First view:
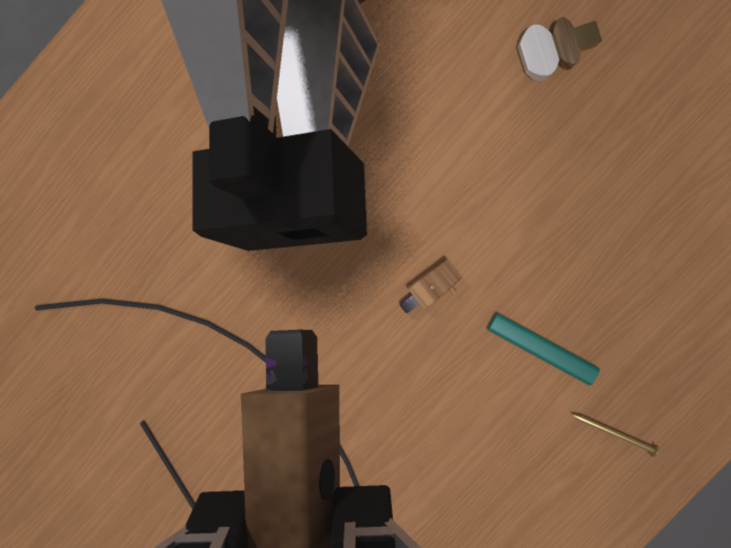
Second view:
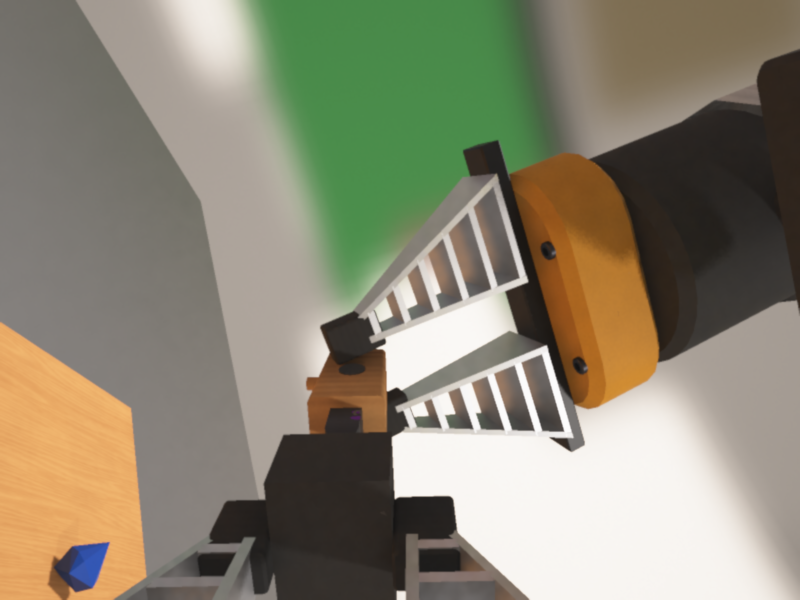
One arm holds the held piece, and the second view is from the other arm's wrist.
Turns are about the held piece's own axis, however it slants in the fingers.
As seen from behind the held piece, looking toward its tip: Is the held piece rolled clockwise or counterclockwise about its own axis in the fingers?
Counterclockwise
